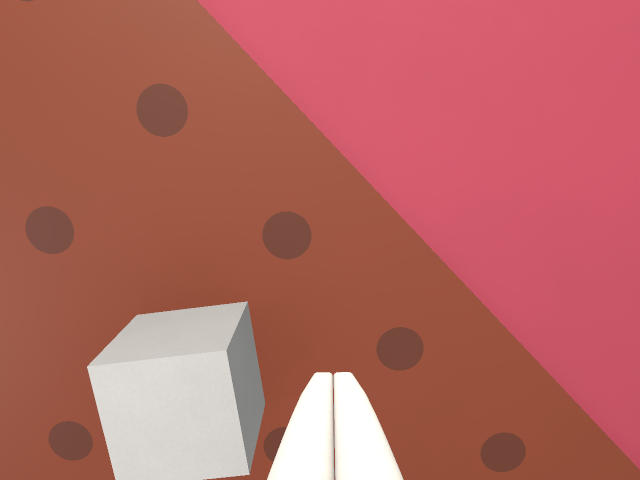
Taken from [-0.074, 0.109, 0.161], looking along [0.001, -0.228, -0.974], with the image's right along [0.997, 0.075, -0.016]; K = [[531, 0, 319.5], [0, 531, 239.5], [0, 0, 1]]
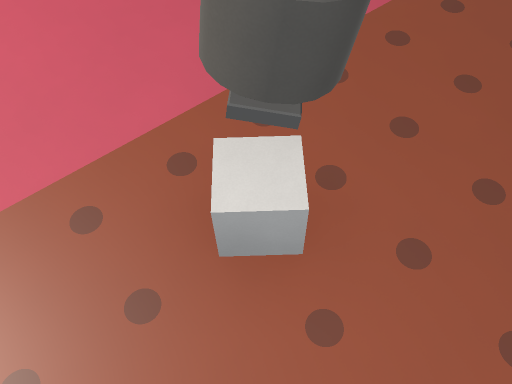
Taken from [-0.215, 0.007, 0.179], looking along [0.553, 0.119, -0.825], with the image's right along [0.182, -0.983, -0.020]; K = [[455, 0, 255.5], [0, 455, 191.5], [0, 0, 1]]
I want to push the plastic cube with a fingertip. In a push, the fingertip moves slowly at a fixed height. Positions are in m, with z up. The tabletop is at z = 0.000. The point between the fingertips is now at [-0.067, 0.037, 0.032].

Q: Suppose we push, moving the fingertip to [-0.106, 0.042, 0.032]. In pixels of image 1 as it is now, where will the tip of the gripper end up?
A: [188, 367]

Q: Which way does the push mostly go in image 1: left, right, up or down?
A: left

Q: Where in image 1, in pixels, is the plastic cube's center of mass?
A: [188, 387]

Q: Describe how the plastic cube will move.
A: It slides, and turns counterclockwise by about 20° (seen from above).
